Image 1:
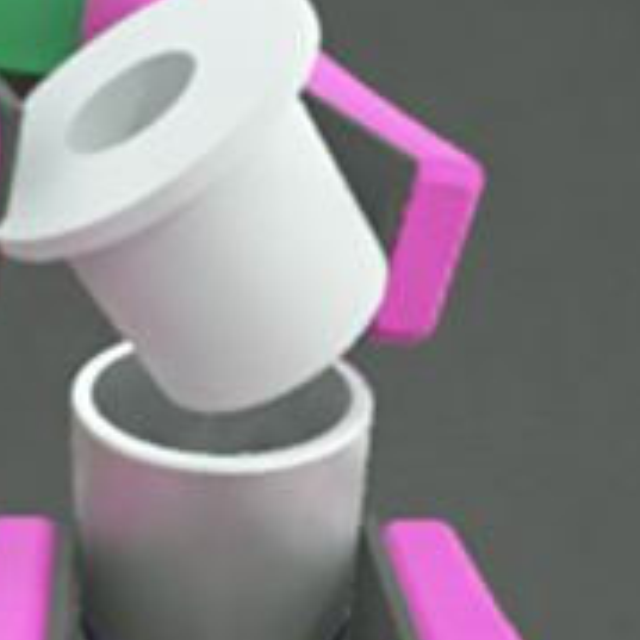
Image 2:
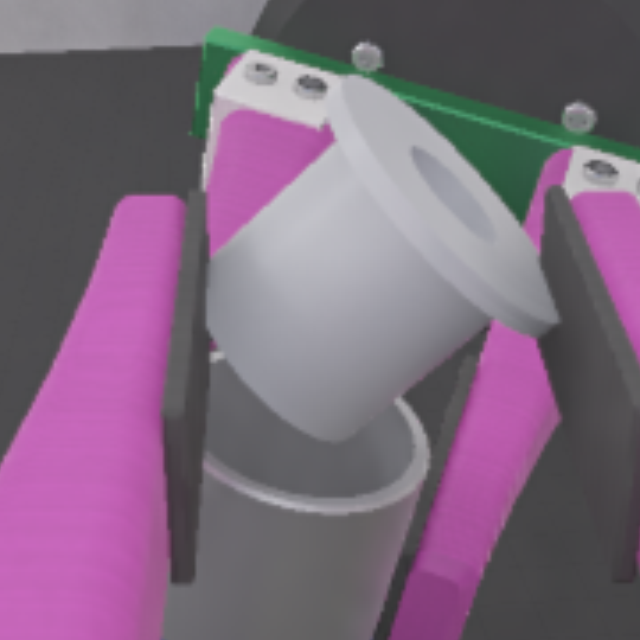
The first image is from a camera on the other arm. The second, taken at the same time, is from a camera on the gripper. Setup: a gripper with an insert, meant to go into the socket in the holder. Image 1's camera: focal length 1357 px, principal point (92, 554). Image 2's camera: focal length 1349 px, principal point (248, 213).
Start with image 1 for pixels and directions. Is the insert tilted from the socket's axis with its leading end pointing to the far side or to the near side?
far side

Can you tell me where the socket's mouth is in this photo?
(220, 390)

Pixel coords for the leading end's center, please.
(267, 316)

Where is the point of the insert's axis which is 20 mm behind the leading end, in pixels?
(143, 124)

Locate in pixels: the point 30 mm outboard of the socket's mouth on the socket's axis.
(233, 21)

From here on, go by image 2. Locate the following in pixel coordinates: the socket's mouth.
(299, 419)

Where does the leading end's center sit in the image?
(277, 349)

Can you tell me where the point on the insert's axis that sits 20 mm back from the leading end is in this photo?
(437, 210)

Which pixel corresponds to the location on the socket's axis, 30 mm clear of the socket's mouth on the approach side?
(375, 134)

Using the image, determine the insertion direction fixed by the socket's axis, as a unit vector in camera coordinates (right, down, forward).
[-0.20, 0.87, 0.45]

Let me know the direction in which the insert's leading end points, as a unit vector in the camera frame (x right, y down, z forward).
[-0.69, 0.64, 0.33]

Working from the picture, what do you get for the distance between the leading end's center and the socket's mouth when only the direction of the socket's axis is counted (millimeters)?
6.7 mm

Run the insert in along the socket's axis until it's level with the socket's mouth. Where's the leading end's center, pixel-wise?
(262, 407)

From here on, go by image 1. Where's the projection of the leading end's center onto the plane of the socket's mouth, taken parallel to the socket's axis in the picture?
(263, 389)

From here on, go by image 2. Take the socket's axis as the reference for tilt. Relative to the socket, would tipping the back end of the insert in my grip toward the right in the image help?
No

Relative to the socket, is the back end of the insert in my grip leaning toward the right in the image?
Yes
